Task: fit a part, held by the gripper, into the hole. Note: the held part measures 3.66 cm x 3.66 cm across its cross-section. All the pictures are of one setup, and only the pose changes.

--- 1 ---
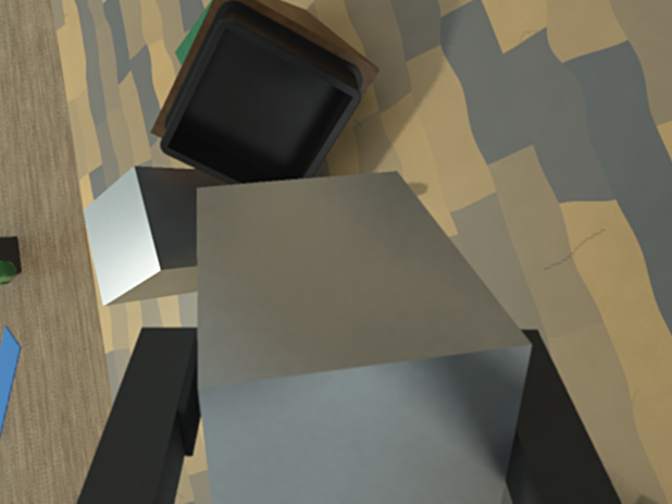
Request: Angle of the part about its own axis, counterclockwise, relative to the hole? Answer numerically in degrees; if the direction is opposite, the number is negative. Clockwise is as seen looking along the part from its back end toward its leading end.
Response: 30
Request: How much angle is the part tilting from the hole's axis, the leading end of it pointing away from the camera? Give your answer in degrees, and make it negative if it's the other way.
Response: 3
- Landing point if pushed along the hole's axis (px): (300, 129)

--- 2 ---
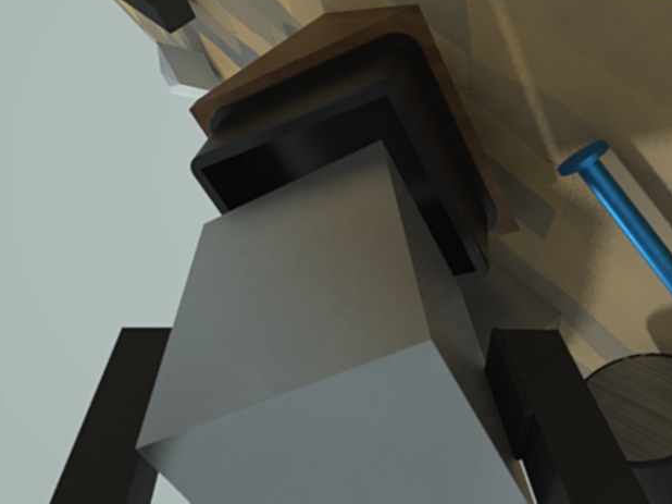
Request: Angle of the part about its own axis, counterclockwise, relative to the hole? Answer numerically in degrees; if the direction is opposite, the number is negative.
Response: 0
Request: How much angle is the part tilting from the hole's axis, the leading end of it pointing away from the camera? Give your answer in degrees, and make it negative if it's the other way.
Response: 8
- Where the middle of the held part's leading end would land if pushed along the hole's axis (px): (341, 232)

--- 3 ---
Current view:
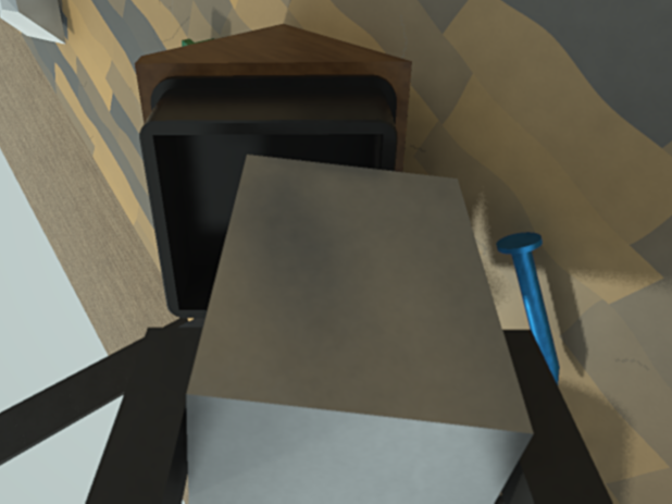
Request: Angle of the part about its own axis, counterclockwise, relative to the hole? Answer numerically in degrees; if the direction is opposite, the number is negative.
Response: -7
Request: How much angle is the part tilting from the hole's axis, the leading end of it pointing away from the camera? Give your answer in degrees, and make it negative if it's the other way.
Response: -5
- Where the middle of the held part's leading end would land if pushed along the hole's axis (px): (337, 232)

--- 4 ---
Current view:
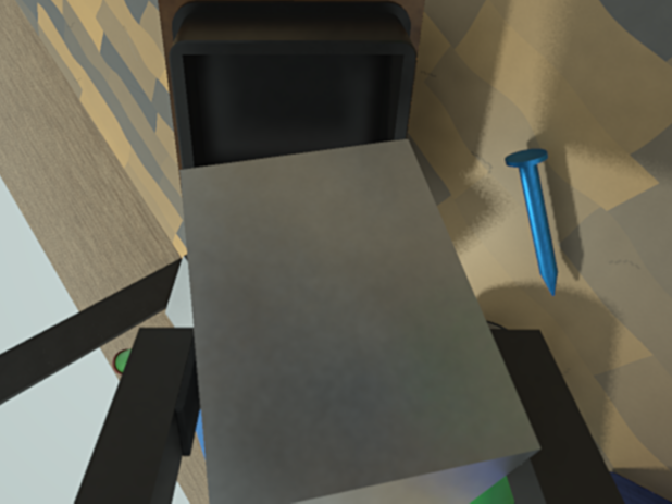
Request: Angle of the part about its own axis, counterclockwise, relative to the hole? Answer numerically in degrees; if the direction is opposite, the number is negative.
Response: 1
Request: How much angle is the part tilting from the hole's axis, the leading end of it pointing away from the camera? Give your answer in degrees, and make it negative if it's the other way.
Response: -18
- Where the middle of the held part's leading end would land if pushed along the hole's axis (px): (292, 162)

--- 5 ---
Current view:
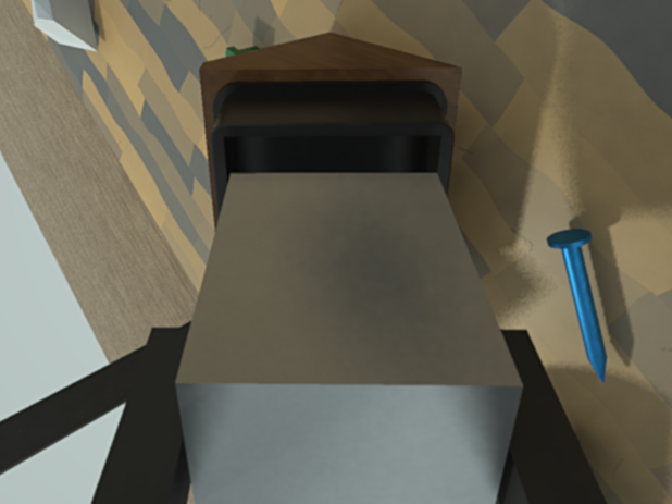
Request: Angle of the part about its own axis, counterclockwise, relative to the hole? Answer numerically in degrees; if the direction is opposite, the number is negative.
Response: 0
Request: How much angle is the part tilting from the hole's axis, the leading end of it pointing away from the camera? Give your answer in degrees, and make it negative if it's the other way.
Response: 0
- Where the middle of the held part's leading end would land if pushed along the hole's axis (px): (330, 227)

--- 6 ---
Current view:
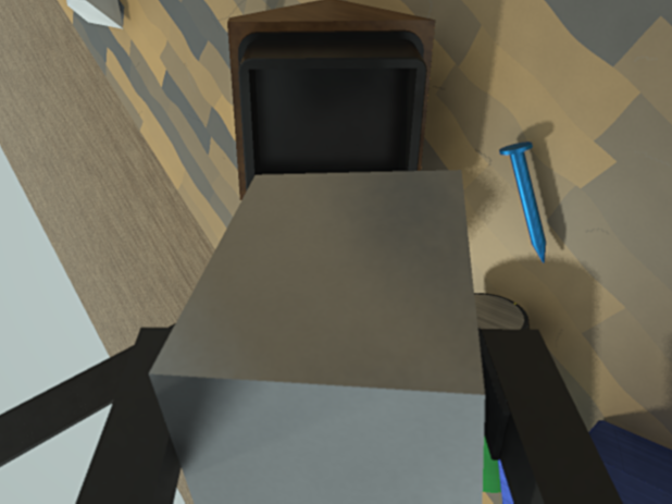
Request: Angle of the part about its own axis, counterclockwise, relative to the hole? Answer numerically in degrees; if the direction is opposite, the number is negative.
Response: 7
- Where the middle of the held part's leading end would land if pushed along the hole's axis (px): (348, 147)

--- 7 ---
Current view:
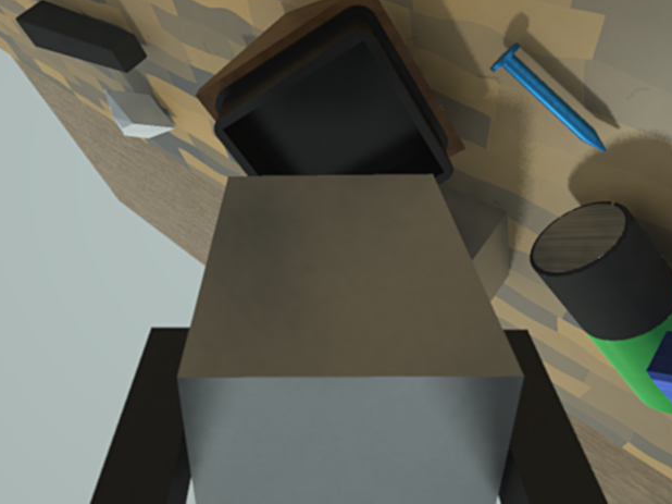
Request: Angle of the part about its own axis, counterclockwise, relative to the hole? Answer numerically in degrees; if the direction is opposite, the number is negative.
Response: -33
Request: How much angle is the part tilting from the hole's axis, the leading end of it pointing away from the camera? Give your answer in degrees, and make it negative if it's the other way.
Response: 2
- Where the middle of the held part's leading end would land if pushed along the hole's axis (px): (324, 158)

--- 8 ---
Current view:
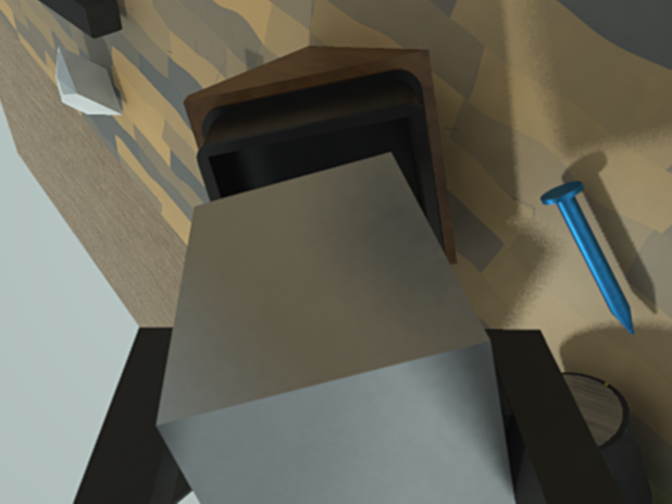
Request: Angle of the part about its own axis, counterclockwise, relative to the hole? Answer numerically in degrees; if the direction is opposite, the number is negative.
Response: 2
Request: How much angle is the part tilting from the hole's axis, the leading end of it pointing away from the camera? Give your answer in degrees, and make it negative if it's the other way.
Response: -2
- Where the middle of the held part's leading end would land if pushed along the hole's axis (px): (317, 225)
